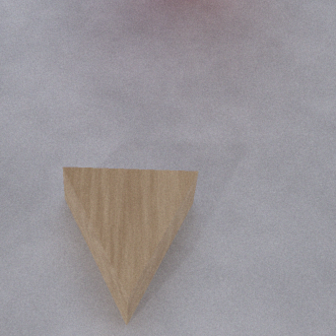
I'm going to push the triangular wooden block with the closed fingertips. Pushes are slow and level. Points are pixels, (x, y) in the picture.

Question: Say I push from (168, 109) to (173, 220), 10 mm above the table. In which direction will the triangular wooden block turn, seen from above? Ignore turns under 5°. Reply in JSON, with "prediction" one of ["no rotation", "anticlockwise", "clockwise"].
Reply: {"prediction": "clockwise"}
